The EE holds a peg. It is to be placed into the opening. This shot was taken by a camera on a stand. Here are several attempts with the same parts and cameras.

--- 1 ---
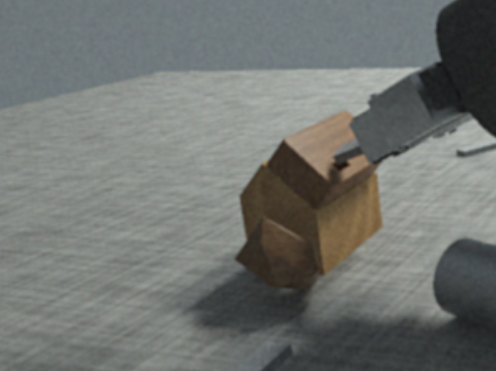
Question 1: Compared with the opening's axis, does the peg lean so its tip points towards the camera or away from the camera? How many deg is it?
Away, 20.4°
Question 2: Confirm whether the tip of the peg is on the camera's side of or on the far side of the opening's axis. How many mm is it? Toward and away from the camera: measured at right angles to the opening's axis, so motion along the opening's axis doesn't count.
Camera's side, 0.9 mm
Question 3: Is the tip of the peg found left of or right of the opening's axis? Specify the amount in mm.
Left, 4.0 mm
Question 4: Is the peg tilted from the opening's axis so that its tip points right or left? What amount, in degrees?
Left, 21.5°
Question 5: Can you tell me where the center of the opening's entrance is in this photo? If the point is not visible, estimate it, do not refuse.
[341, 164]
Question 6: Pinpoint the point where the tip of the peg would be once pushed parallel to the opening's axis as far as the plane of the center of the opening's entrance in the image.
[334, 160]
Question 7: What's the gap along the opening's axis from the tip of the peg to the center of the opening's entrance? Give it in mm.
5.0 mm

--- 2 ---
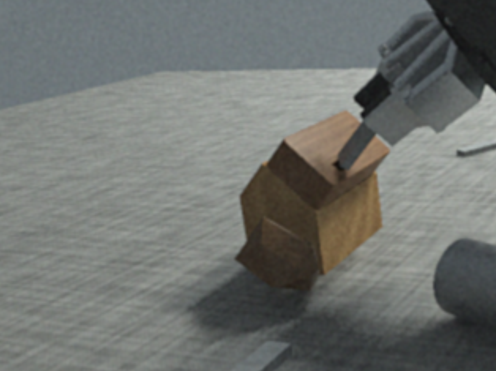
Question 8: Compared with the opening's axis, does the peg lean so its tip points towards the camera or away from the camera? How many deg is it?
Towards, 8.5°
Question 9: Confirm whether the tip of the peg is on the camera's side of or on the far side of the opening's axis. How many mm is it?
0.0 mm
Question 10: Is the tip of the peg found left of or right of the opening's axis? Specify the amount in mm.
0.0 mm
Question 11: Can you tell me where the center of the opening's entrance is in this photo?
[341, 164]
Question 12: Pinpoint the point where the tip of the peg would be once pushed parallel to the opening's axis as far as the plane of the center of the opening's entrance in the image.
[341, 164]
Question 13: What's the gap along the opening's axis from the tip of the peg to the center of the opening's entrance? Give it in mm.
1.0 mm

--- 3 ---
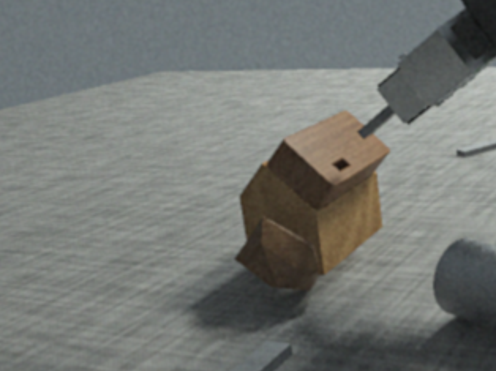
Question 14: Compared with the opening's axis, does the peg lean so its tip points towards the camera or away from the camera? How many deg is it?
Away, 3.8°
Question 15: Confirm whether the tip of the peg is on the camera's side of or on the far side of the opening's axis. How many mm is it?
Far side, 2.3 mm
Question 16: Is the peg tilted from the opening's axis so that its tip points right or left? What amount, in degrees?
Left, 10.3°
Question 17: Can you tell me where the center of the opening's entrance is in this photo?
[341, 164]
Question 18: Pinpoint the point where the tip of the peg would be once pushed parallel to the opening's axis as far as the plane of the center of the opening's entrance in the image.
[342, 162]
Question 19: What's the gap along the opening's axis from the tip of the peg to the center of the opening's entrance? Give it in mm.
22.4 mm

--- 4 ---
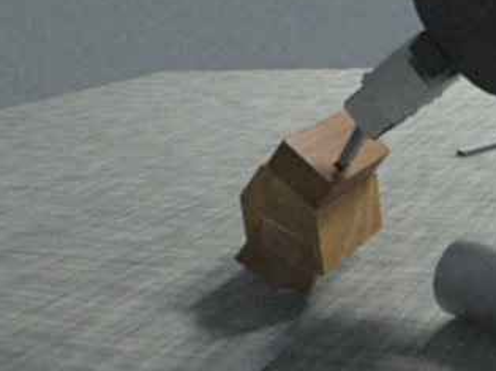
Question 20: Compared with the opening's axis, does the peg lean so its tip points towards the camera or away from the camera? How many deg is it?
Towards, 4.8°
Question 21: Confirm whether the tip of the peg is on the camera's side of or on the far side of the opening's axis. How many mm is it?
Camera's side, 1.5 mm
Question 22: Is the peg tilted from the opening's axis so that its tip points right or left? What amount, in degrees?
Right, 7.8°
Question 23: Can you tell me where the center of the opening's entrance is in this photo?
[341, 164]
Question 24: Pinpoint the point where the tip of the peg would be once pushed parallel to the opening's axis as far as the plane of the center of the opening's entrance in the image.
[341, 166]
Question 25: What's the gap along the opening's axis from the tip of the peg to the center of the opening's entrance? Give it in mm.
3.2 mm

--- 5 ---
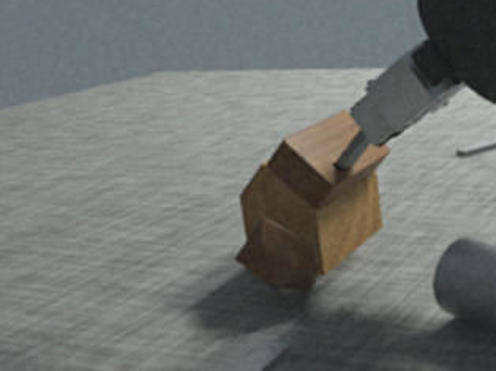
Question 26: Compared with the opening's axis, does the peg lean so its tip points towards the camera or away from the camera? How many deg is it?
Towards, 2.6°
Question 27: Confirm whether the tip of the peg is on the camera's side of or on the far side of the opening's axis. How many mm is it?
Far side, 1.8 mm
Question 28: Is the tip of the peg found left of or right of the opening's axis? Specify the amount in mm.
Right, 1.1 mm
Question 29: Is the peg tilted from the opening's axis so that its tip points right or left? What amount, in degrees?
Left, 0.1°
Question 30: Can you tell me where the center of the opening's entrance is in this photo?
[341, 164]
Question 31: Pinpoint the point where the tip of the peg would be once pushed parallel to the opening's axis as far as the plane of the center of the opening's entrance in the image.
[344, 164]
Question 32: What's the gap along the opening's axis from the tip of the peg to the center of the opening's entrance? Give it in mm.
0.4 mm
